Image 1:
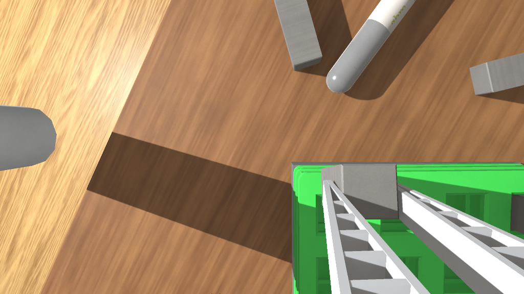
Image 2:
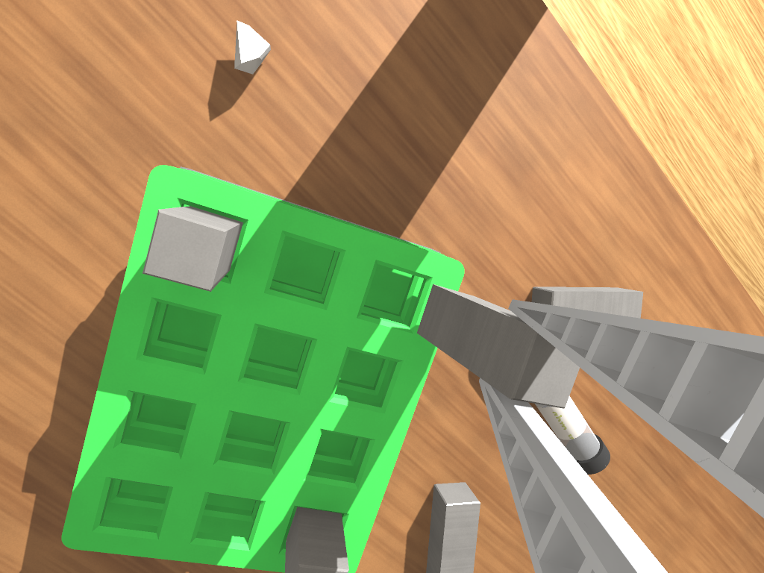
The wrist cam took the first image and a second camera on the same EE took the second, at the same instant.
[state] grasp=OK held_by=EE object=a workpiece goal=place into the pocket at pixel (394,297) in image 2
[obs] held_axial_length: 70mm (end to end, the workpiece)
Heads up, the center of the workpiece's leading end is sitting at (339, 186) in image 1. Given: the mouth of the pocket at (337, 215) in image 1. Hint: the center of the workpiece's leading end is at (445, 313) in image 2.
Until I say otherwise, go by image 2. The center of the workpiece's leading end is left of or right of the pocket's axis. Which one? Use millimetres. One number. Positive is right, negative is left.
21.8
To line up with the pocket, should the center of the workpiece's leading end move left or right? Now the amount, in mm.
left, 21.8 mm
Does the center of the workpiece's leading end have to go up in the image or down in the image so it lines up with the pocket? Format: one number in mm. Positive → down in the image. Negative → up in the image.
-6.0
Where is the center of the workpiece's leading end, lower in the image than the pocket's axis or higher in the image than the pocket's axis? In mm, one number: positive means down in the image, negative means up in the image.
6.0
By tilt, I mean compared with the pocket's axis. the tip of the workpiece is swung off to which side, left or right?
left
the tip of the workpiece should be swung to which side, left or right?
right
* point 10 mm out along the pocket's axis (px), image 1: (340, 219)
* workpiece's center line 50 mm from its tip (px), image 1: (358, 189)
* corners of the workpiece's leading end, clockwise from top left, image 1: (322, 169), (356, 169), (357, 204), (323, 204)
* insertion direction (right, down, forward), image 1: [0.01, -0.06, 1.00]
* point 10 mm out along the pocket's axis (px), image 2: (399, 302)
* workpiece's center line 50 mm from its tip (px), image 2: (512, 349)
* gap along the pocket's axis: 12.2 mm
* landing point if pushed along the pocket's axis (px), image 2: (437, 307)
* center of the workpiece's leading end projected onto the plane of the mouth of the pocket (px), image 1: (335, 183)
